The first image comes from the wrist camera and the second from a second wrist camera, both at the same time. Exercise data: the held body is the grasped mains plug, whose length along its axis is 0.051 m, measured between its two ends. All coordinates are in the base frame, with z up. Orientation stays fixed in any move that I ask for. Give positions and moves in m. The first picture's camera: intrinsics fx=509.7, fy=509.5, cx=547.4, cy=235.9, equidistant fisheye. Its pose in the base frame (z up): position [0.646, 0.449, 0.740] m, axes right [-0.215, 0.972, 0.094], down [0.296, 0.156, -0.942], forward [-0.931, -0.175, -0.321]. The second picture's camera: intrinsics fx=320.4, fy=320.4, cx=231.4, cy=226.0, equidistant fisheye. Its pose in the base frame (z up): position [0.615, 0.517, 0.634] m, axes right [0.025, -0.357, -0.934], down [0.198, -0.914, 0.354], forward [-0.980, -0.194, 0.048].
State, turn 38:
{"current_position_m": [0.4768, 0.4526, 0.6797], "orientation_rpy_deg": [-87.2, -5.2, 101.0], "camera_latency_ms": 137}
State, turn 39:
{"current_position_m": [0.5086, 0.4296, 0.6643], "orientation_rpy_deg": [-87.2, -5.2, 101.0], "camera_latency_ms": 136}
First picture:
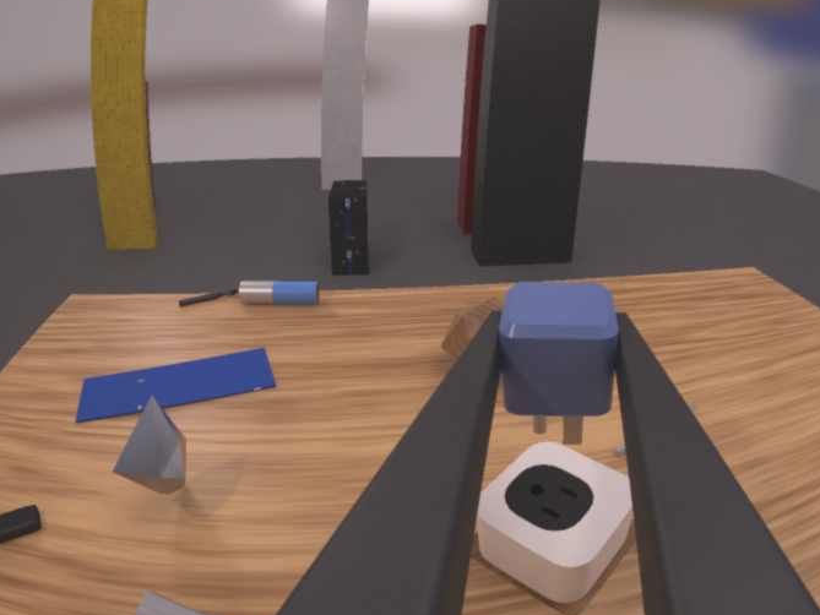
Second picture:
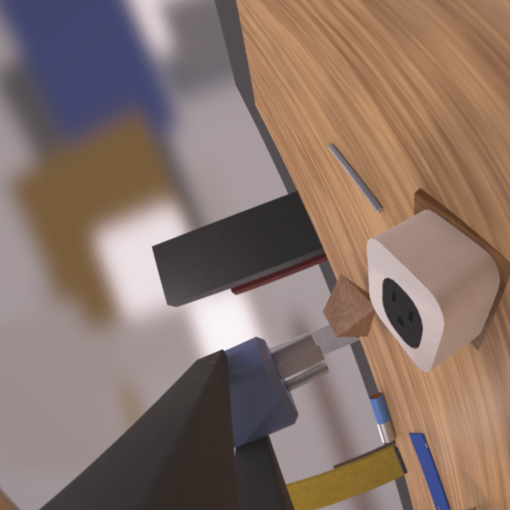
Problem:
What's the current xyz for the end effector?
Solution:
[0.5086, 0.4296, 0.6643]
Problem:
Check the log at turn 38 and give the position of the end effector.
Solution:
[0.4768, 0.4526, 0.6797]
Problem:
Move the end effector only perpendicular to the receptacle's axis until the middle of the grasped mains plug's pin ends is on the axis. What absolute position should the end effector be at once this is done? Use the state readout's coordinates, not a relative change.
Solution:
[0.5077, 0.4284, 0.6643]
